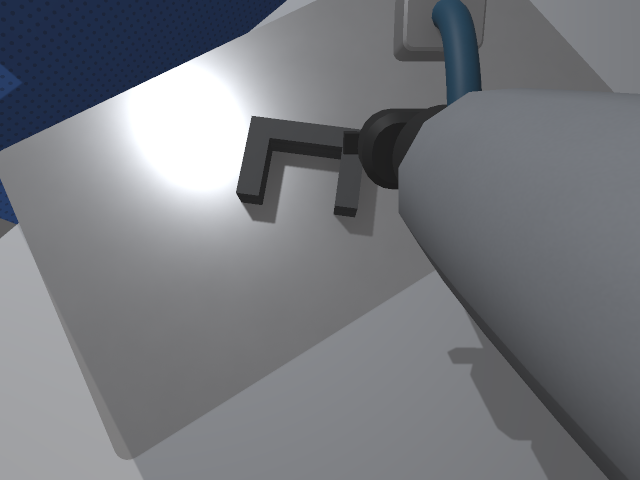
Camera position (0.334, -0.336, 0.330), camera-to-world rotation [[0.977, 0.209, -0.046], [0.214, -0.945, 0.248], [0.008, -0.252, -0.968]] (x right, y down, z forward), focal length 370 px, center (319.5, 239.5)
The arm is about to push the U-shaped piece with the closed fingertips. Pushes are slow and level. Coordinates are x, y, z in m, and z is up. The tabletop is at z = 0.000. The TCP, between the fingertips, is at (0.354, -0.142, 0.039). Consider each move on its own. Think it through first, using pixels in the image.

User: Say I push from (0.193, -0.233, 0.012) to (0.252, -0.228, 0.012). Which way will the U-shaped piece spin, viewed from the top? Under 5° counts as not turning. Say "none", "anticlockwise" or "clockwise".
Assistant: Center of mass: (304, 158)
Path: (192, 188) to (255, 196)
Looking along the push, its line passes 0.044 m right of the center of mass.
Pushing on the right turns it counterclockwise.
Answer: anticlockwise

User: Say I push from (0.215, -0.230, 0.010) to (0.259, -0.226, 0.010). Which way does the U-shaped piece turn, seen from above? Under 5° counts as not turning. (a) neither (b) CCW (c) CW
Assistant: Center of mass: (304, 158)
Path: (216, 191) to (263, 197)
Looking along the push, its line passes 0.044 m right of the center of mass.
Pushing on the right turns it counterclockwise.
Answer: b

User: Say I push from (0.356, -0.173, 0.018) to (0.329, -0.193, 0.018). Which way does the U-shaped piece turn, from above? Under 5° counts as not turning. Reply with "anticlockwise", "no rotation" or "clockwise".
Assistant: Center of mass: (304, 158)
Path: (378, 162) to (345, 176)
Looking along the push, its line passes 0.035 m left of the center of mass.
Pushing on the left turns it clockwise.
Answer: clockwise
